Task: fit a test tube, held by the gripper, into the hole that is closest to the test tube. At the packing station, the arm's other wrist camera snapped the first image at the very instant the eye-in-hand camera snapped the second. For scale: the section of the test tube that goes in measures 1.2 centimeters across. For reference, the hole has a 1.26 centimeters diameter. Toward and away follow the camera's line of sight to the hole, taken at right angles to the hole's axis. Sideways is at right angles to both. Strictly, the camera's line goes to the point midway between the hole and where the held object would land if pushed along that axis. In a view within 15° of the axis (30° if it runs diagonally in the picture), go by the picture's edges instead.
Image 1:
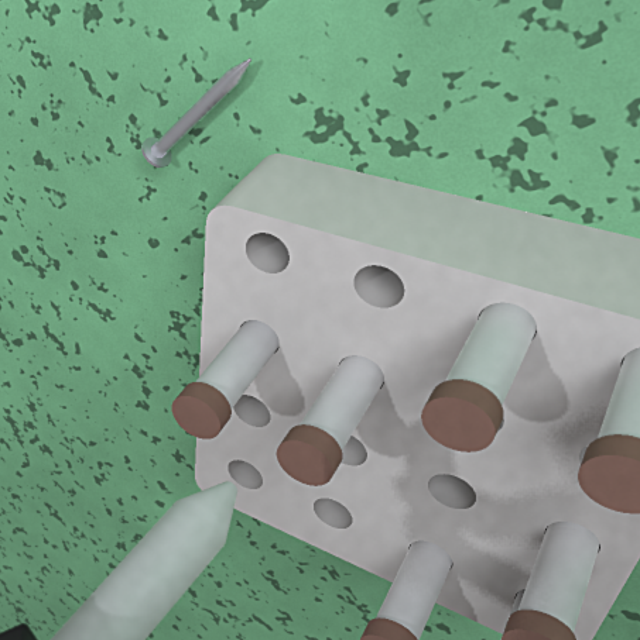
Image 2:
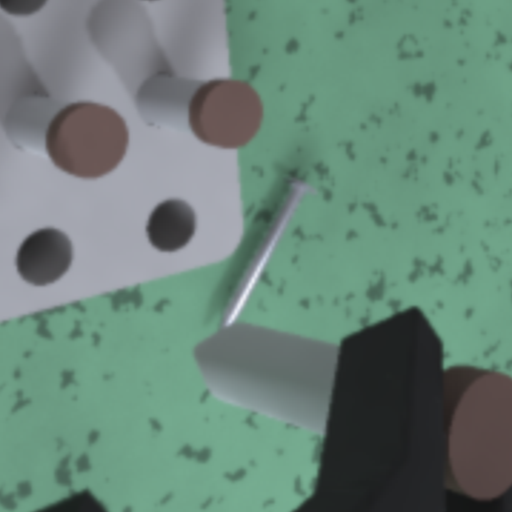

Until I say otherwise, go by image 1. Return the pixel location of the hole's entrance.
(378, 286)
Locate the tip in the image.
(231, 487)
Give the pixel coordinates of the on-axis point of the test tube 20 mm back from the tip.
(170, 557)
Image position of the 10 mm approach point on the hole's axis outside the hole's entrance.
(363, 308)
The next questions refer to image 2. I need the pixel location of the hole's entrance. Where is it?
(45, 256)
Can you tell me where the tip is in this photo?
(200, 351)
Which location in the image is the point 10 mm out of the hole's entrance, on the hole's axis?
(59, 265)
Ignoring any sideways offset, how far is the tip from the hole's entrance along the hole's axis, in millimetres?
77.8 mm
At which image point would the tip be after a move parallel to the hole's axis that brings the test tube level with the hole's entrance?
(51, 259)
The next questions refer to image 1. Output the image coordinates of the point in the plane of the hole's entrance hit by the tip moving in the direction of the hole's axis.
(374, 282)
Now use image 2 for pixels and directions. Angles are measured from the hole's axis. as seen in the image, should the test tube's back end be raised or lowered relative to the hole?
it should be lowered.
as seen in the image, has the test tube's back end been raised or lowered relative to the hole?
it's been raised.
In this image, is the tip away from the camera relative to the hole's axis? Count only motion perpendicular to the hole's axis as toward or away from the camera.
yes
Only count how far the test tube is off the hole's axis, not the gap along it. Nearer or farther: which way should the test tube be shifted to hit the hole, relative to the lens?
Nearer
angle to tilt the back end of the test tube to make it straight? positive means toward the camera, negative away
+2°
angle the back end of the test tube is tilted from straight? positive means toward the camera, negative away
-2°
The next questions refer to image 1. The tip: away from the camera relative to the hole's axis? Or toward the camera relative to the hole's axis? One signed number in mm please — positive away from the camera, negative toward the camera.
-0.5
